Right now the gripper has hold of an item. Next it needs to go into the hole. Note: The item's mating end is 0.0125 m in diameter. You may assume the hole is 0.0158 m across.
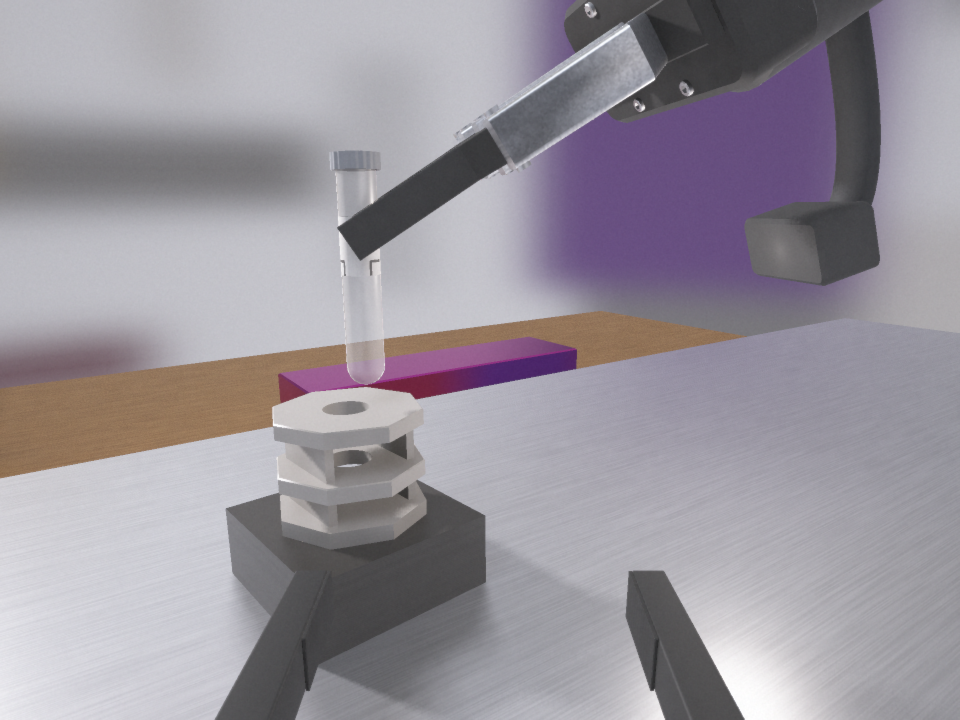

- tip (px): (366, 383)
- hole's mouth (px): (346, 407)
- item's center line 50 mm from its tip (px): (359, 232)
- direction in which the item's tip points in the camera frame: [0.01, 0.97, 0.23]
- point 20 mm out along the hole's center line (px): (342, 350)

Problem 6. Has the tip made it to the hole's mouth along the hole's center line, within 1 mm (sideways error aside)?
no
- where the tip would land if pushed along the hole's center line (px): (368, 406)
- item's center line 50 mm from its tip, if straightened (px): (359, 232)
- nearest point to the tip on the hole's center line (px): (344, 384)
